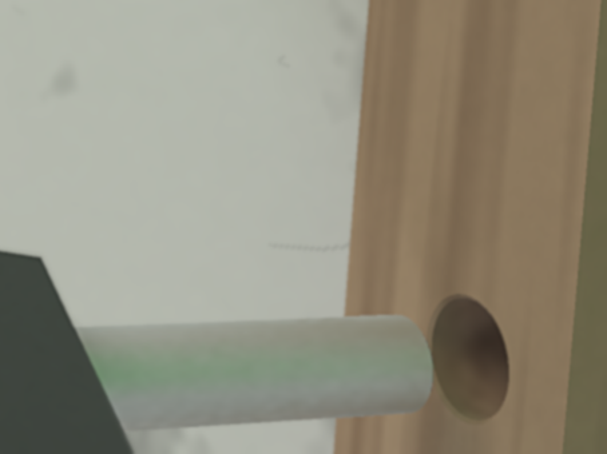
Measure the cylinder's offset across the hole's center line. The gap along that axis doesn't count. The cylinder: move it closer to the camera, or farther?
Farther
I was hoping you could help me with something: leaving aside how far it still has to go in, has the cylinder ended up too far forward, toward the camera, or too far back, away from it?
forward
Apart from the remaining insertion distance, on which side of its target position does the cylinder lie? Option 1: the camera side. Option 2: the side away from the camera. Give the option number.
1
